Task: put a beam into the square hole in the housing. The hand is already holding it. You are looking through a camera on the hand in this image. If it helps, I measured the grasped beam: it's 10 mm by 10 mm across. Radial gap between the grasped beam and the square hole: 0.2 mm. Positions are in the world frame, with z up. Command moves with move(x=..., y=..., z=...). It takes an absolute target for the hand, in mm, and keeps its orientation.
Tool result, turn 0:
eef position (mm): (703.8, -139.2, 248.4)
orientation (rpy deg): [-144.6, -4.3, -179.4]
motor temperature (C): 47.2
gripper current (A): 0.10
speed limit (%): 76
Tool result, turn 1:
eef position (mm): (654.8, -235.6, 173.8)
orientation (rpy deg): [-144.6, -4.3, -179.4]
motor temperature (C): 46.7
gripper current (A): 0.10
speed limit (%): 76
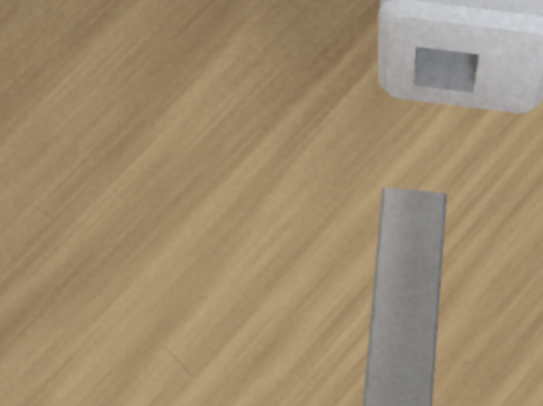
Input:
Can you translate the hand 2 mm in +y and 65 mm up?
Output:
move(x=654.8, y=-233.6, z=238.8)
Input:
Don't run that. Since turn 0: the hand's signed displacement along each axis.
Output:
(-49.0, -96.4, -74.6)
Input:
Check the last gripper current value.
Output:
0.10 A
